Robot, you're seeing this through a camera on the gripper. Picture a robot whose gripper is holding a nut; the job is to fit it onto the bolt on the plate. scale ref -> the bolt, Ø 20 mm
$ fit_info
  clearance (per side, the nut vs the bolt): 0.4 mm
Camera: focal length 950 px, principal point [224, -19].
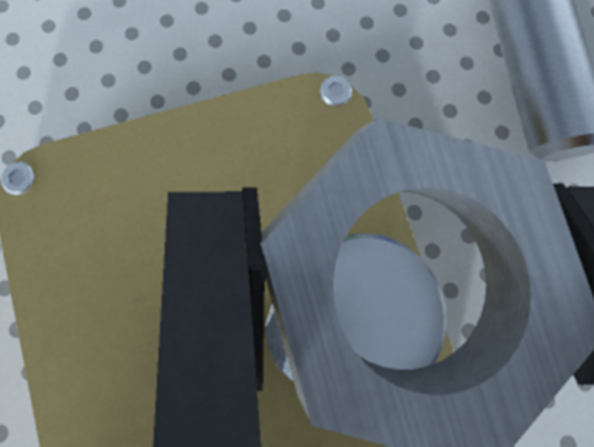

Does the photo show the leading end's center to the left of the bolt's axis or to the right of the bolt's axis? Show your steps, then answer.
Leading end at [401, 278], bolt at [370, 312]
Gap along the axis ≈ 3.6 mm
Pushed straight on, it lands at [395, 281]
Its miss has a component of 26.8 px right
Scale that way ≈ 7.97 px/mm
Offset = 26.8 / 7.97 = 3.4 mm
So: right
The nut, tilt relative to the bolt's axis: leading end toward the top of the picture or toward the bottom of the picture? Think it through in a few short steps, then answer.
Leading end at [401, 278]
10 mm back along its center line: [418, 284]
If it were straight, that would be at [417, 270]
The difference has a component of 13.5 px toward the bottom of the picture
At about 9.31 px/mm, that's 13.5 / 9.31 = 1.5 mm
Its back end leans asin(1.5 / 10) = 9° that way, so its leading end points toward the top of the picture
So: up
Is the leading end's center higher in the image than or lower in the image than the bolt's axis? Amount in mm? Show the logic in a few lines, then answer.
Leading end at [401, 278], bolt at [370, 312]
Gap along the axis ≈ 3.6 mm
Pushed straight on, it lands at [395, 281]
Its miss has a component of 31.9 px toward the top of the picture
Scale that way ≈ 8.42 px/mm
Offset = 31.9 / 8.42 = 3.8 mm
So: higher, 3.8 mm
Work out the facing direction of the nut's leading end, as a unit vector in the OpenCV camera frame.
[-0.01, 0.24, 0.97]
